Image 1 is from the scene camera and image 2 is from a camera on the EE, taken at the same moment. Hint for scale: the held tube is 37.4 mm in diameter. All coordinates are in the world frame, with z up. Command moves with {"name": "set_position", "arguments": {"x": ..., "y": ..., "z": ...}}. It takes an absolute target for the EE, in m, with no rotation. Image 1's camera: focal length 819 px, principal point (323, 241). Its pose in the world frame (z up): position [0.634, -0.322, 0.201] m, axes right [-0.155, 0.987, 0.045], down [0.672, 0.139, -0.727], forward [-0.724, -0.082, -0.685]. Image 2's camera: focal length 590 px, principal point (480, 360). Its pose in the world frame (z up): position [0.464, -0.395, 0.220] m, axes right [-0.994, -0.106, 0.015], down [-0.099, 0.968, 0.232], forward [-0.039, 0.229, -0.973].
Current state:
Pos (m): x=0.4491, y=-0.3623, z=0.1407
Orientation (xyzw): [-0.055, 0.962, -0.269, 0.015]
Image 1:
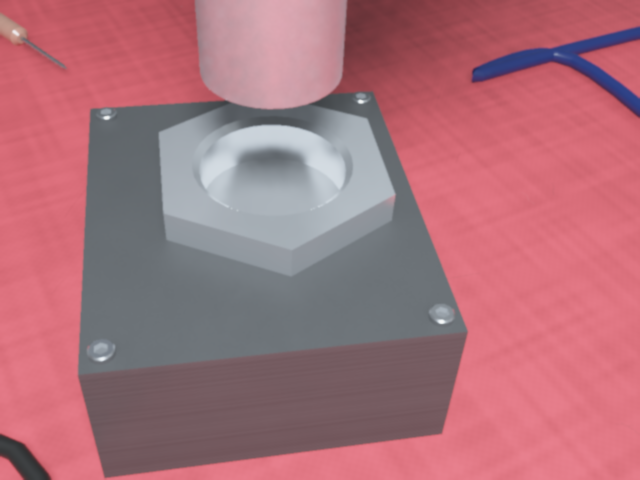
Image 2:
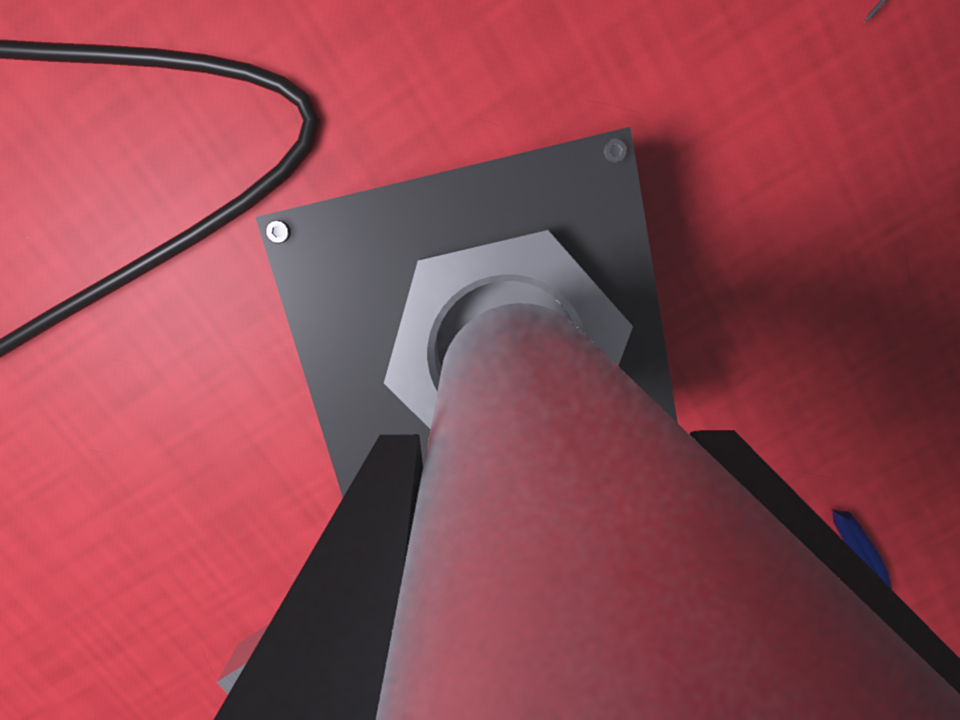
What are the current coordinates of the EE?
x=0.4491, y=-0.3623, z=0.1407
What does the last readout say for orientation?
[-0.055, 0.962, -0.269, 0.015]
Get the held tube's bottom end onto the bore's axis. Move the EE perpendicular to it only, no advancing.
{"name": "set_position", "arguments": {"x": 0.4501, "y": -0.3616, "z": 0.1407}}
